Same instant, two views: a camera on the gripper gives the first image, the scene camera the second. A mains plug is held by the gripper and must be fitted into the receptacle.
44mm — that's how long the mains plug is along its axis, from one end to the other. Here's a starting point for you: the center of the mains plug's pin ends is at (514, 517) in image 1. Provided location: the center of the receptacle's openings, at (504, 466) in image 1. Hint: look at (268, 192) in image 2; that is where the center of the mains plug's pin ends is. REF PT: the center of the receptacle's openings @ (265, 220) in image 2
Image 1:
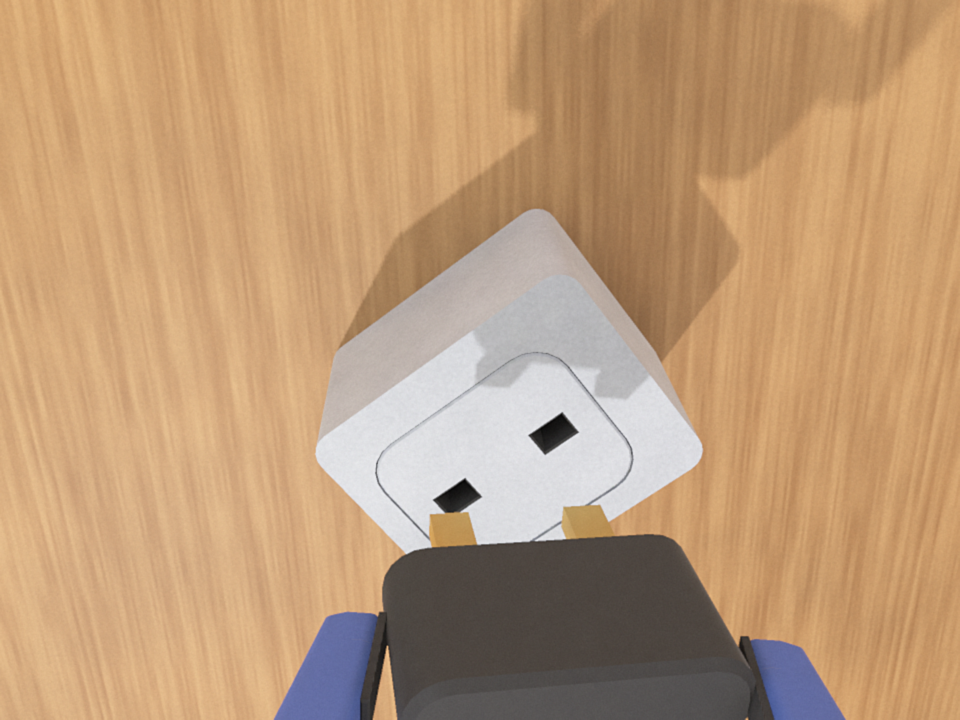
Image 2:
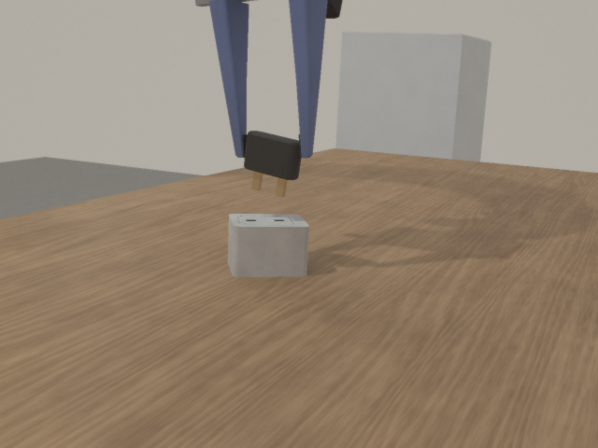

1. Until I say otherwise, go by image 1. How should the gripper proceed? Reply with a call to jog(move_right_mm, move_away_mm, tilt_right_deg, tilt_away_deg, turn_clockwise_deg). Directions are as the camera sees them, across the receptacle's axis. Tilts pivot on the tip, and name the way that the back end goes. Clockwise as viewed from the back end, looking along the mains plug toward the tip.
jog(-0.4, 3.0, -7, -3, -40)
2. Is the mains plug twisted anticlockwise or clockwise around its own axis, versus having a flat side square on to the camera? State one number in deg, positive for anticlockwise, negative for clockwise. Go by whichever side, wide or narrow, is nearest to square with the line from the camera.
-19
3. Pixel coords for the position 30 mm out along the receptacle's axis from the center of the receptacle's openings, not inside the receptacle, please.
(518, 564)
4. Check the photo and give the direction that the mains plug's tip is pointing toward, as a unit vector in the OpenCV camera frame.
[-0.17, -0.44, 0.88]
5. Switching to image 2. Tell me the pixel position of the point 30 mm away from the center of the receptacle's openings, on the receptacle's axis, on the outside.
(266, 182)
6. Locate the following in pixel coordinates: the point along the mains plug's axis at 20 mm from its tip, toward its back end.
(271, 167)
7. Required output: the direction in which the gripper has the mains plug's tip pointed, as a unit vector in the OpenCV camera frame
[-0.14, 0.95, 0.28]
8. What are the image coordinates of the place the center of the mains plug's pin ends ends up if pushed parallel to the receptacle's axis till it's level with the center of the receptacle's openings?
(267, 219)
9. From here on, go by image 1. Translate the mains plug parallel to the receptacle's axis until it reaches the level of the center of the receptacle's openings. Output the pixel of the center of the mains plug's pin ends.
(505, 452)
